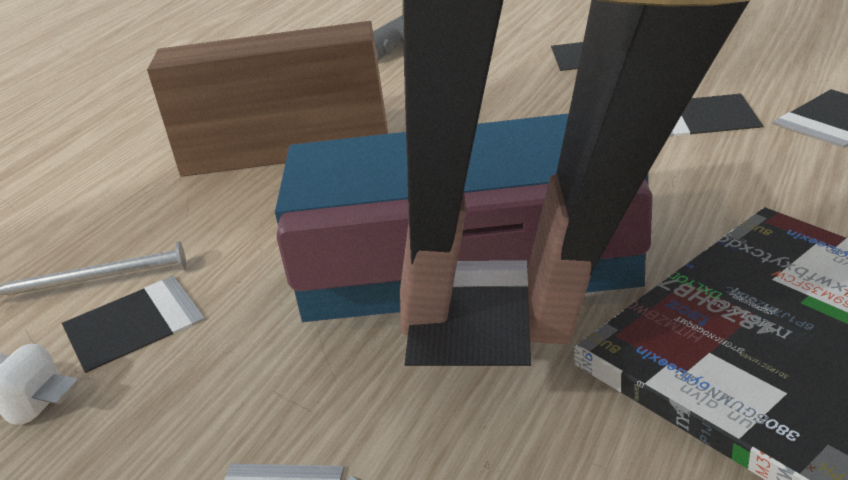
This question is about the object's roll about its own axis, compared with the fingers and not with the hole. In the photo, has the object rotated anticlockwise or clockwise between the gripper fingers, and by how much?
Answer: It has rotated 10° anticlockwise between the fingers.
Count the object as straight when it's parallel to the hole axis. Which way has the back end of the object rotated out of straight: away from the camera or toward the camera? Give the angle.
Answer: Away from the camera, 3°
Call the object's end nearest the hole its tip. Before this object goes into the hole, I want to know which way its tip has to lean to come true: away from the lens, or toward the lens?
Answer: Away from the lens
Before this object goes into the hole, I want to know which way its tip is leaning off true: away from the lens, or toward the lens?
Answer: Toward the lens
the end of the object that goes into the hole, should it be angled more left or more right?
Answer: left
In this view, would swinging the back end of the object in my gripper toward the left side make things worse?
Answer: Yes
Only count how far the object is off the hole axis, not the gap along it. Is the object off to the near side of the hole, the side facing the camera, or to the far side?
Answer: far
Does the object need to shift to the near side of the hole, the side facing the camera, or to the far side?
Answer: near
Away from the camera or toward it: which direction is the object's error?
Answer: Away from the camera.
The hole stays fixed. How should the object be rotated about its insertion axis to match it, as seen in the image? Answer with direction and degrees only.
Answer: counterclockwise 3 degrees
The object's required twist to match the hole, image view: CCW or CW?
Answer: CCW
